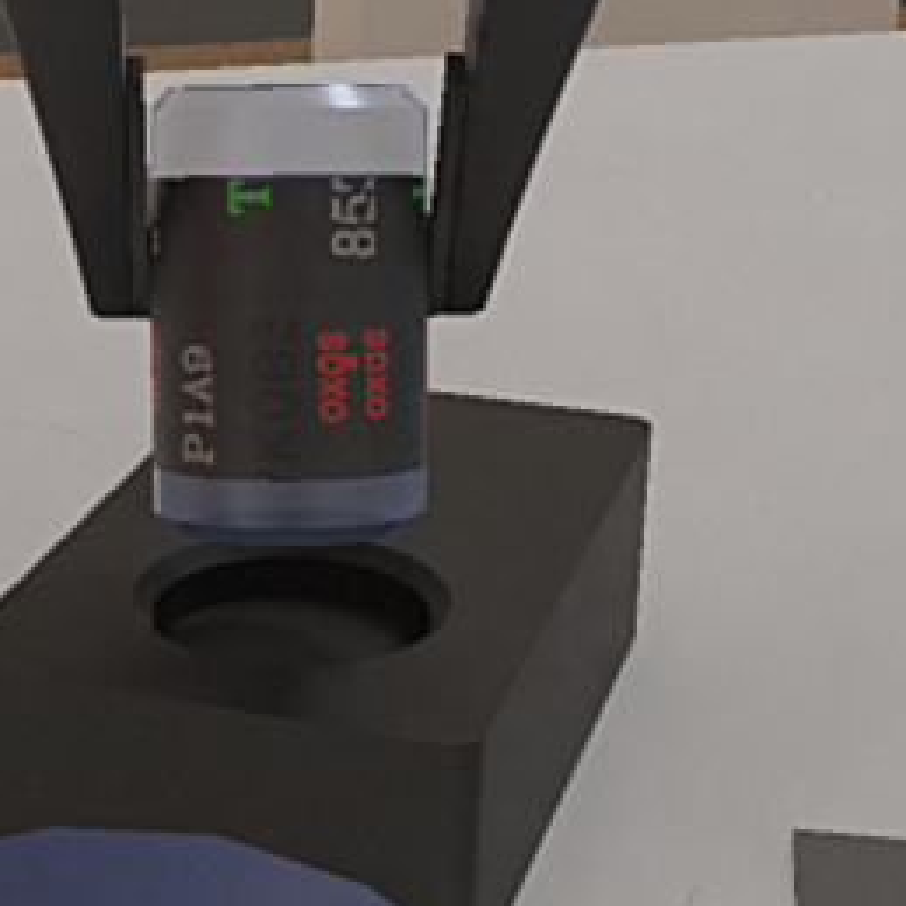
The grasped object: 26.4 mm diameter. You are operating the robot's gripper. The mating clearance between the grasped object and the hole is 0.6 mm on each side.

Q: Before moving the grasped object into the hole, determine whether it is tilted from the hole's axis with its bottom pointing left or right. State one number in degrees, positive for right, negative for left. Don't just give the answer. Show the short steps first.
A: Bottom at [290, 527]
30 mm back along its center line: [288, 215]
If it were straight, that would be at [295, 227]
The difference has a component of 7.7 px left
At about 10.7 px/mm, that's 7.7 / 10.7 = 0.7 mm
Its top leans asin(0.7 / 30) = 1° that way, so its bottom points right
Answer: 1
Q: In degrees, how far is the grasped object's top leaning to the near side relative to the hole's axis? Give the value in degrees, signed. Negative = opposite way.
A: -14
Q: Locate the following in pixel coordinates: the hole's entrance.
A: [291, 595]
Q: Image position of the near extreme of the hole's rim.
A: [290, 657]
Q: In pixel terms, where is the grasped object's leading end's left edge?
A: [175, 527]
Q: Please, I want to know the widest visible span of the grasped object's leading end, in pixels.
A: 230 px
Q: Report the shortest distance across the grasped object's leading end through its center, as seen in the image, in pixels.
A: 37 px
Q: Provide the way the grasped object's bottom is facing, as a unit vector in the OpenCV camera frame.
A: [0.01, 0.99, 0.16]
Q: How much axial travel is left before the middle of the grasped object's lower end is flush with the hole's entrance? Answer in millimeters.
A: 7.3 mm
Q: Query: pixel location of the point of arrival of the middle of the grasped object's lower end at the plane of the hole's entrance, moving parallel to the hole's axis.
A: [289, 595]
